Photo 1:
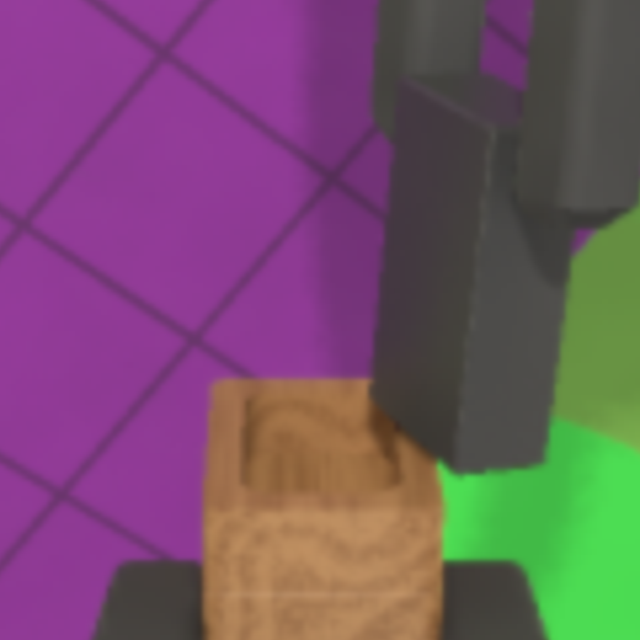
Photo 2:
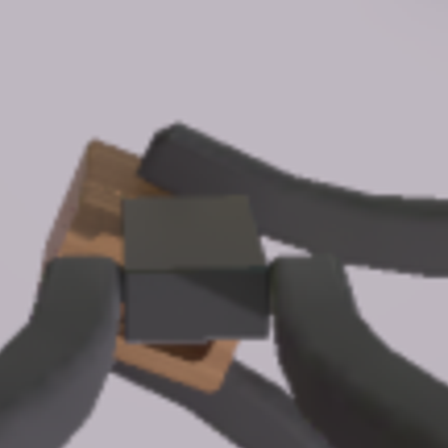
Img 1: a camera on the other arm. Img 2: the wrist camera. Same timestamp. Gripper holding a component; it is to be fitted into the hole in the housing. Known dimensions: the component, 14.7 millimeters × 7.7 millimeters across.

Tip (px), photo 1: [453, 432]
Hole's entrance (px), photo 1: [320, 439]
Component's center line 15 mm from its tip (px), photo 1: [475, 243]
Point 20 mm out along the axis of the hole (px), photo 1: [321, 184]
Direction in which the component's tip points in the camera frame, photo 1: [-0.08, 0.94, 0.33]
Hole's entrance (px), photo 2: [149, 299]
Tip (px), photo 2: [184, 228]
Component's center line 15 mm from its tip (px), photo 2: [191, 270]
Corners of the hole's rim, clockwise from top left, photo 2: [94, 229], [240, 284], [203, 367], [58, 314]
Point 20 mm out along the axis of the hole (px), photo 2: [148, 377]
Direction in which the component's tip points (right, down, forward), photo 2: [-0.08, -0.18, 0.98]
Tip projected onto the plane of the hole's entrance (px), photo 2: [184, 226]
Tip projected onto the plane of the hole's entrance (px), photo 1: [453, 440]

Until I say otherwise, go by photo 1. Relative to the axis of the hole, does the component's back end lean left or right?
Right

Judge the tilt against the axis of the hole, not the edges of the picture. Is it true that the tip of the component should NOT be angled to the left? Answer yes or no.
yes

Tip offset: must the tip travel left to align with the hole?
Yes

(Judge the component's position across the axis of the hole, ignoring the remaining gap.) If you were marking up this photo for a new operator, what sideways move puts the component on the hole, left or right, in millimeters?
Left, 10.0 mm

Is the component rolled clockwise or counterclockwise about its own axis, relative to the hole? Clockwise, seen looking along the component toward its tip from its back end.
Counterclockwise

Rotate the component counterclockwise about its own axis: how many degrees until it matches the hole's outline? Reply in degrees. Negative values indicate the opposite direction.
-23

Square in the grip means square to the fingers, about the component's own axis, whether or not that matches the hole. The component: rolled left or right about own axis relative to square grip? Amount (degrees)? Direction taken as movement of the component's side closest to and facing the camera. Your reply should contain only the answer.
0°
